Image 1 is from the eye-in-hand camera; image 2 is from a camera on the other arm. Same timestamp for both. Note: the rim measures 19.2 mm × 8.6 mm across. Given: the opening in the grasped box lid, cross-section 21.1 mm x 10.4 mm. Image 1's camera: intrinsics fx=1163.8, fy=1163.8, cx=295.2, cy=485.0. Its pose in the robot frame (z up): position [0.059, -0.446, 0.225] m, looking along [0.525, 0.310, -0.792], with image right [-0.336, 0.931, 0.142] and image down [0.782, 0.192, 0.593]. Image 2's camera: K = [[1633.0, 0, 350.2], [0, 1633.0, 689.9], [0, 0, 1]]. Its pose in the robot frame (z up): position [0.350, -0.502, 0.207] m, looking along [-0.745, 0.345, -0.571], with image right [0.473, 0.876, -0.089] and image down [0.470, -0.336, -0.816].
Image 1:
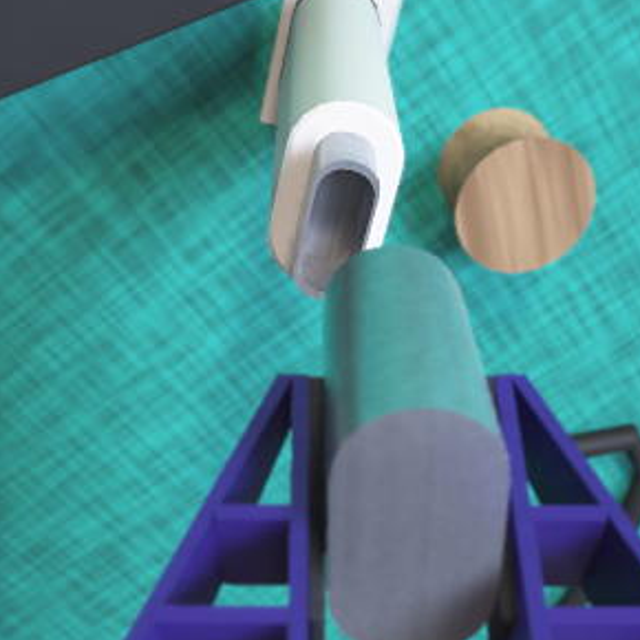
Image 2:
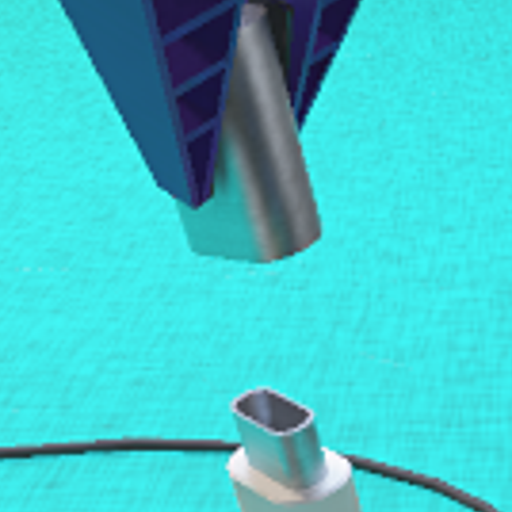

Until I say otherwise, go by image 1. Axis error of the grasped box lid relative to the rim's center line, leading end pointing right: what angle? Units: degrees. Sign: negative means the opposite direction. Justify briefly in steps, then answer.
Leading end at (389,355)
30 mm back along its center line: (411,509)
If it were straight, that would be at (407,519)
The difference has a component of 4.1 px right
At about 11.51 px/mm, that's 4.1 / 11.51 = 0.4 mm
Its back end leans asin(0.4 / 30) = 1° that way, so its leading end points left
So: -1
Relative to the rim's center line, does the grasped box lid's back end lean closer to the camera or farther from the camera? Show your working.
If it were straight, the grasped box lid would be seen about 29° from end-on
It's seen about 27° from end-on
Its back end leans 29 - 27 = 2° closer to the camera, so its leading end points farther from the camera
So: Closer
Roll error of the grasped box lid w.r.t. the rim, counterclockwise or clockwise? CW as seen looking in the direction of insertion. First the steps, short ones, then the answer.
Across its leading end, its midline runs from (321,355) to (456,355)
Matched to the rim, that would run from (323,342) to (454,368)
So it's rolled about 13° counterclockwise
So: Counterclockwise
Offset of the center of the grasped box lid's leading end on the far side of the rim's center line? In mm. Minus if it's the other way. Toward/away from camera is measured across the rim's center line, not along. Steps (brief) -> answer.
Image 1: leading end at (389,355), rim at (335,232)
Image 2: leading end at (255,239), rim at (271,410)
Let g be the gap along the axis, d the offset away from image 1's camera, and s the offset to the right in image 1
s ≈ 5.2 mm
In image 1 it looks 13.3 mm out along the axis: 0.39 g + 0.92 d - 0.04 s = 13.3
In image 2 it looks 27.0 mm out along the axis: 0.87 g - 0.35 d + 0.34 s = 27.0
Solving: g = 29.8 mm, d = 2.0 mm
So: 2.0
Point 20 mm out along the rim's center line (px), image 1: (338,301)
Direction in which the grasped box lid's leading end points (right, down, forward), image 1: [0.00, -0.54, 0.84]
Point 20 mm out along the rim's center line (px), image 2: (241,307)
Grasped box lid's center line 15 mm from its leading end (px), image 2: (229,150)
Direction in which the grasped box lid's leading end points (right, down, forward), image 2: [0.24, 0.76, 0.61]
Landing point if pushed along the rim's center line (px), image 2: (298,396)
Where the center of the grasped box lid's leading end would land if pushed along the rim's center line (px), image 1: (376,245)
